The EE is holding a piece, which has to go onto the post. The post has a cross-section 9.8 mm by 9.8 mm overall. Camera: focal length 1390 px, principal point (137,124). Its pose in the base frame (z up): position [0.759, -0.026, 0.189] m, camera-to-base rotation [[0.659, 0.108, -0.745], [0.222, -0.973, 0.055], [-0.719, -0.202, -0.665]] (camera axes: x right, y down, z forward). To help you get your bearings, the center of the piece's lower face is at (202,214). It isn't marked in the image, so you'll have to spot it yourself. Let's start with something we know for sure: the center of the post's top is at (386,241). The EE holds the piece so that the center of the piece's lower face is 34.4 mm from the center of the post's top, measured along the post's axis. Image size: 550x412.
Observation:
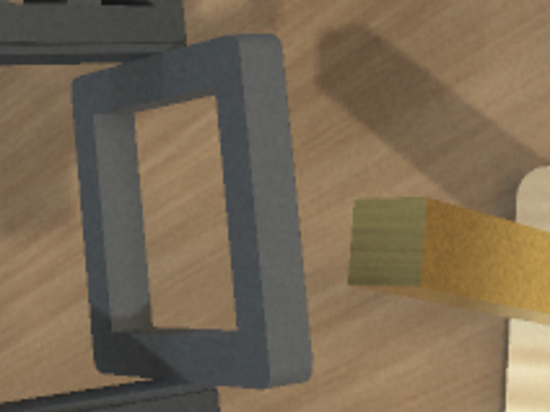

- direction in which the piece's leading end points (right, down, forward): [0.85, -0.04, 0.52]
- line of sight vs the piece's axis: 56°
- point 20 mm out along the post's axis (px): (266,212)
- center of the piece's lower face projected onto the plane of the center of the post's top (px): (423,265)
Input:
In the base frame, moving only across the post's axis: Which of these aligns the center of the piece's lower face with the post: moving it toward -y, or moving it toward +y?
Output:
+y
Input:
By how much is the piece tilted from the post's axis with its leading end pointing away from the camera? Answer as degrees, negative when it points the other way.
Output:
-10
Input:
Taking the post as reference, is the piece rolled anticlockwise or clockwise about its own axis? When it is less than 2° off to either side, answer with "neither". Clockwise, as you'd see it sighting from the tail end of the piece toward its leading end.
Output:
neither
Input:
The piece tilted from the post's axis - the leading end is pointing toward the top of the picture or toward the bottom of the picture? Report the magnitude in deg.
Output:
up, 15°
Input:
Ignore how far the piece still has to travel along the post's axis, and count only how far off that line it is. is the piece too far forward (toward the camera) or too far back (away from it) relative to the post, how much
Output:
too far forward, 5.5 mm
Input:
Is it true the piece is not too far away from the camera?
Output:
Yes
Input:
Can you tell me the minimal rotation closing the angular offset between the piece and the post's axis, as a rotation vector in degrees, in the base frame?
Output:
[-15, 10, 0]
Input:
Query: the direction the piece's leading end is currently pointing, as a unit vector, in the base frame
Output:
[0.17, 0.26, -0.95]
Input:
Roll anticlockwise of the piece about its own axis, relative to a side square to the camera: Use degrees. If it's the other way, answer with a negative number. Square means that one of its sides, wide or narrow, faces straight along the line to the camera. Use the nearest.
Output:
0
